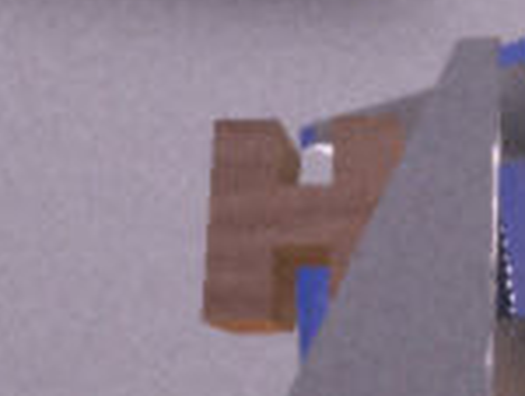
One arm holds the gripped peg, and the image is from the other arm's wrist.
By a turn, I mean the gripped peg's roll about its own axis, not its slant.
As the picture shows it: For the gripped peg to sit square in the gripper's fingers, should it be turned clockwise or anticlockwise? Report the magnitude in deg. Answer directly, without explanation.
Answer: 6° anticlockwise
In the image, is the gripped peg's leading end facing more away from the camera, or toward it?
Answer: Toward
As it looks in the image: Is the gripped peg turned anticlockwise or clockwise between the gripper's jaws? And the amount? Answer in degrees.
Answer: 6° clockwise
